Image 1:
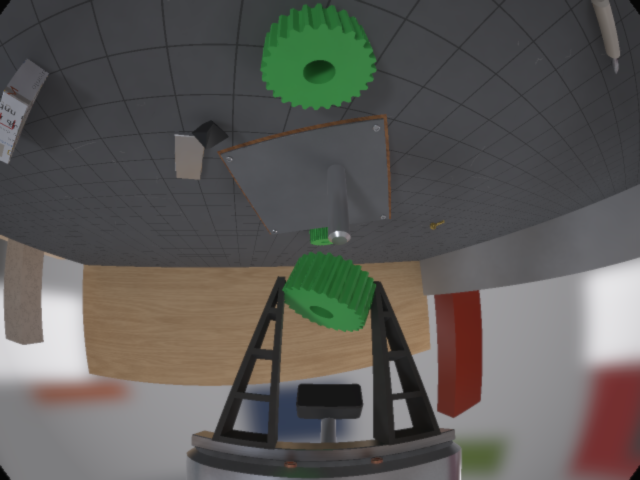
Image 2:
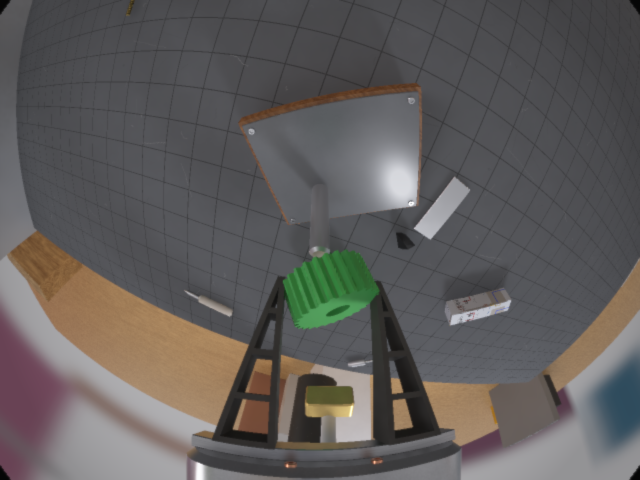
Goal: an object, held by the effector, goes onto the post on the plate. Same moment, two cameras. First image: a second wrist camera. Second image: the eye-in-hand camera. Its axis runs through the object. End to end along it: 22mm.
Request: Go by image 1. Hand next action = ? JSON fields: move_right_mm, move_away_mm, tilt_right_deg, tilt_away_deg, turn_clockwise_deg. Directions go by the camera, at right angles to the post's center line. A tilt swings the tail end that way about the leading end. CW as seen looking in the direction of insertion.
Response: {"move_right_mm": 2.8, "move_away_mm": -8.8, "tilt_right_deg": 20, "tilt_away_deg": 6, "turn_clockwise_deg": 0}
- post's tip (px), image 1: (339, 240)
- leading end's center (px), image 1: (335, 278)
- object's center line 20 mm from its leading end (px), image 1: (322, 309)
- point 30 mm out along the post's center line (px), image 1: (341, 289)
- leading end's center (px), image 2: (323, 275)
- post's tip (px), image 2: (319, 255)
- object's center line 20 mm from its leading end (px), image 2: (336, 308)
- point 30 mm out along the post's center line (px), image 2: (319, 299)
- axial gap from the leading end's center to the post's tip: 19.4 mm
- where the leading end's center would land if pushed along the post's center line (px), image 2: (323, 246)
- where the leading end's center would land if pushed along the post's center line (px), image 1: (334, 249)
